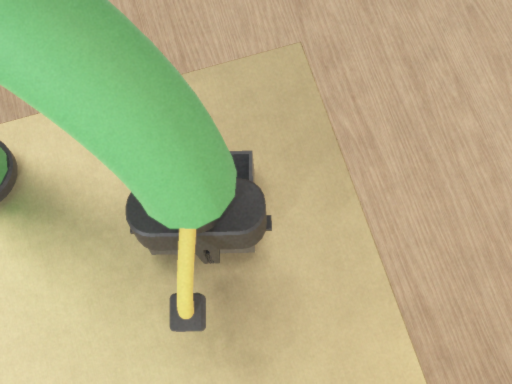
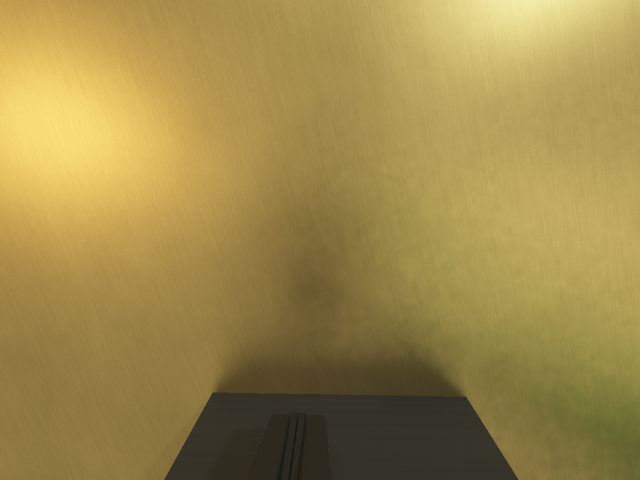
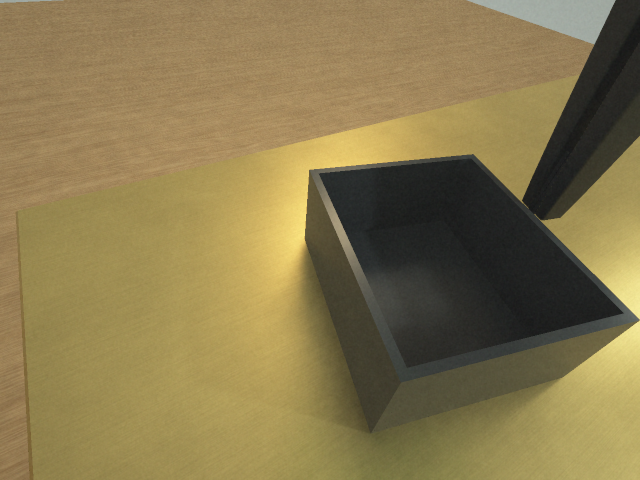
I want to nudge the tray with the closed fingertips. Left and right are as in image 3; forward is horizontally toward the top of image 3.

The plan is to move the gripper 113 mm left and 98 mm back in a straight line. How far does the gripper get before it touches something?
About 12 mm
